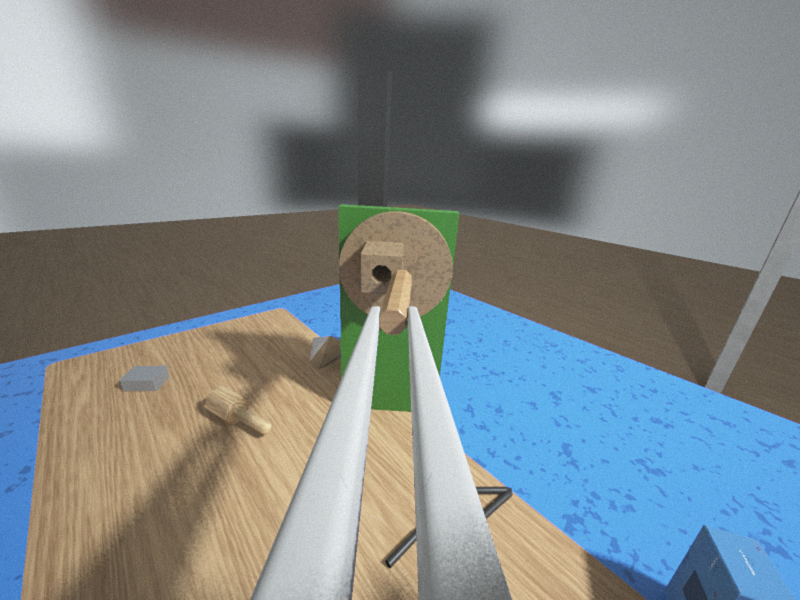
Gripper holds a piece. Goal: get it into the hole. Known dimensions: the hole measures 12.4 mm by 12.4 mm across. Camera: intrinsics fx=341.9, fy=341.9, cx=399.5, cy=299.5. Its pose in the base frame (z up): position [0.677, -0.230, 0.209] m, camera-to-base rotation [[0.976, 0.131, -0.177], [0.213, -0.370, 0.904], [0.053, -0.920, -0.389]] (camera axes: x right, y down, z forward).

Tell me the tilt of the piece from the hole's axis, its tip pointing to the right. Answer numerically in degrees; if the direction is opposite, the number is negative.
3

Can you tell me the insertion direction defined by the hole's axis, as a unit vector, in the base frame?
[-0.19, 0.98, 0.00]

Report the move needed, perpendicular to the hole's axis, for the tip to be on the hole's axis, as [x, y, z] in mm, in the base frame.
[-12.6, -2.4, 0.9]

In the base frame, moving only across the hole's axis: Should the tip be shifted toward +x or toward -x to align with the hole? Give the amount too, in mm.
12.6 mm -x

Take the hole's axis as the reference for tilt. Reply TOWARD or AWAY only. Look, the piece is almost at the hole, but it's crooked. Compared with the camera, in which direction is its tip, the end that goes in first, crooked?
AWAY

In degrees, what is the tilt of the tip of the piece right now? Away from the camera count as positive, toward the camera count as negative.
+3°
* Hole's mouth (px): [381, 274]
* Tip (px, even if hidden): [401, 279]
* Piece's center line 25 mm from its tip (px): [399, 292]
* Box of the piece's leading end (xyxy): [392, 270, 410, 288]
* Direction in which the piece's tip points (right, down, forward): [0.06, -0.34, 0.94]
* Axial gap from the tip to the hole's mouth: 3.5 mm
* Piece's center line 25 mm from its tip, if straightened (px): [400, 294]
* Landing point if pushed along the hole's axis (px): [401, 277]
